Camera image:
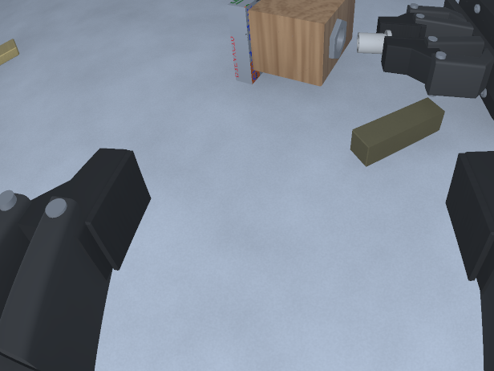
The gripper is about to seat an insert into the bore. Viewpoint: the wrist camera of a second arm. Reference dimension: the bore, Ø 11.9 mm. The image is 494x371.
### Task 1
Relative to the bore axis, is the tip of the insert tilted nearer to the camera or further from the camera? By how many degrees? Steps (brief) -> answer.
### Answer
If it were straight, the insert would be seen about 78° from end-on
It's seen about 96° from end-on
Its tail end leans 96 - 78 = 18° further from the camera, so its tip points nearer to the camera
Answer: Nearer, 18°

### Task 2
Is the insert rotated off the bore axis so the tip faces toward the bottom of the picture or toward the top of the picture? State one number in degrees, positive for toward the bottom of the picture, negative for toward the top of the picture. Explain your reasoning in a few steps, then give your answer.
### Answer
Tip at (357, 42)
10 mm back along its center line: (377, 43)
If it were straight, that would be at (377, 46)
The difference has a component of 3.4 px toward the top of the picture
At about 1.99 px/mm, that's 3.4 / 1.99 = 1.7 mm
Its tail end leans asin(1.7 / 10) = 10° that way, so its tip points toward the bottom of the picture
Answer: 10

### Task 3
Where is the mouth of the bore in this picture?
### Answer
(340, 39)

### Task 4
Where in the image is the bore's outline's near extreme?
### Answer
(337, 39)

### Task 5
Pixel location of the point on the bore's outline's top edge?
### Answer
(342, 28)

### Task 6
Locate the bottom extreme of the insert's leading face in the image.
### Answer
(357, 52)

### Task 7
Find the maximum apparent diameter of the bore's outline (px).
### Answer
23 px

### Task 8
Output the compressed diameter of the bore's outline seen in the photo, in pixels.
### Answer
6 px

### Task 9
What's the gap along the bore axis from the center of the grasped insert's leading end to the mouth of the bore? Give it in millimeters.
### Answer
9.0 mm

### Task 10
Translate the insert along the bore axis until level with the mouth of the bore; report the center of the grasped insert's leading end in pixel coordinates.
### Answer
(341, 38)

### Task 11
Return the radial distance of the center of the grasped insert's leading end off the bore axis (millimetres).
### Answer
0.8 mm
